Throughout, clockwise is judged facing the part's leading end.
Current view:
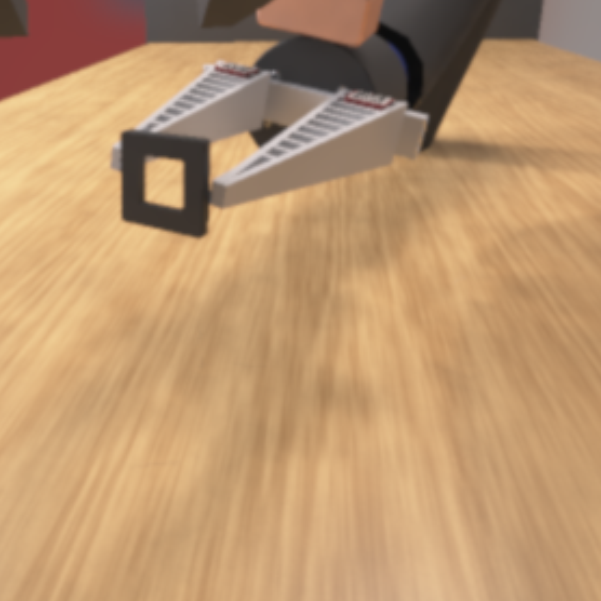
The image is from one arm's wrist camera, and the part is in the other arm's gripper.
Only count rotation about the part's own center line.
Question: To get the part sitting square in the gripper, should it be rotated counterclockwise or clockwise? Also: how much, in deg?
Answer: 9.4 degrees clockwise
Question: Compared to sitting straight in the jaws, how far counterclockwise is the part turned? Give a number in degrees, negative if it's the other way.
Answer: 9.4
